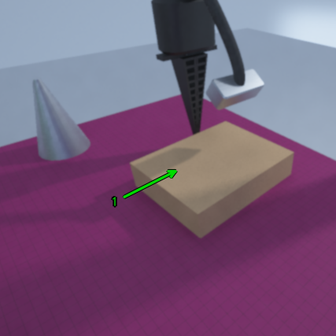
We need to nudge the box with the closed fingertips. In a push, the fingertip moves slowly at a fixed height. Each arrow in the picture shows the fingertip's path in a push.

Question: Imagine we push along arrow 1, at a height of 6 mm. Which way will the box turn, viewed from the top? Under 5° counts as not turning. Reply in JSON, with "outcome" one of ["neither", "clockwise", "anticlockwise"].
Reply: {"outcome": "clockwise"}
